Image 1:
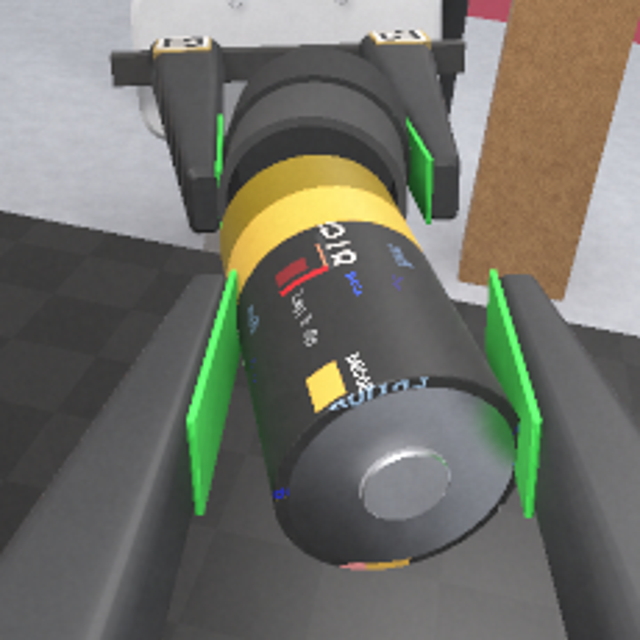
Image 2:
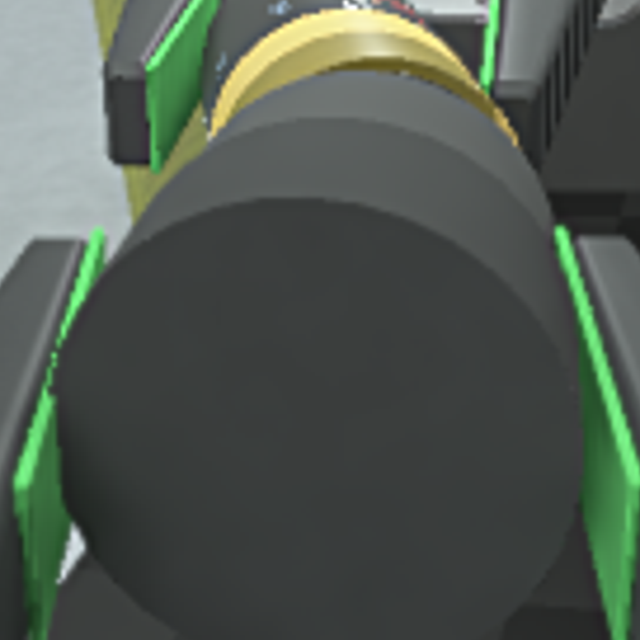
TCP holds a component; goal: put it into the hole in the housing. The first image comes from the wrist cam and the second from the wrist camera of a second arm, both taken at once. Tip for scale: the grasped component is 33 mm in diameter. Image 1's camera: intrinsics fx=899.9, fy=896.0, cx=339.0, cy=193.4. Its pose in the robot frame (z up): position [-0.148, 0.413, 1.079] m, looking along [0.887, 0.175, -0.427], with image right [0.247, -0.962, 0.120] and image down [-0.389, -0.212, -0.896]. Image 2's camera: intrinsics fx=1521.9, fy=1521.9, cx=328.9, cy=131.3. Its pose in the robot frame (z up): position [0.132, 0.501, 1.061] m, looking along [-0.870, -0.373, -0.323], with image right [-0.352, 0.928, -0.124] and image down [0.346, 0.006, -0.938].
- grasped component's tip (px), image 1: (309, 234)
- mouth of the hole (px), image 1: (312, 204)
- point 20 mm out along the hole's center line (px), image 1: (306, 257)
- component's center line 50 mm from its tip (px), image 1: (380, 420)
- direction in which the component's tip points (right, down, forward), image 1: [-0.22, -0.47, 0.85]
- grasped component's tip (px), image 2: (376, 209)
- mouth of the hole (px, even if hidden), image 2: (363, 255)
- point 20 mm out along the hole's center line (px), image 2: (383, 183)
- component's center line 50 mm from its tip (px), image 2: (323, 87)
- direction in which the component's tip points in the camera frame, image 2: [0.12, 0.28, -0.95]
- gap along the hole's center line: 12.0 mm
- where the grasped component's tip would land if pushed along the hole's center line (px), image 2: (363, 254)
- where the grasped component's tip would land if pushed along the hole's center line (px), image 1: (312, 204)
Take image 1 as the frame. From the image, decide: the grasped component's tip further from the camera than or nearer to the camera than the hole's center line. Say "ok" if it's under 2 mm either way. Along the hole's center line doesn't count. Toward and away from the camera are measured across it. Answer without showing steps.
ok
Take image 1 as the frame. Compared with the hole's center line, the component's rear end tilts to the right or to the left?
right
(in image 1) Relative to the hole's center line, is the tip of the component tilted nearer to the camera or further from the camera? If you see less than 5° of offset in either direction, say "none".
none
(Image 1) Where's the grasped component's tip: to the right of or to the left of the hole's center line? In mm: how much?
0.0 mm
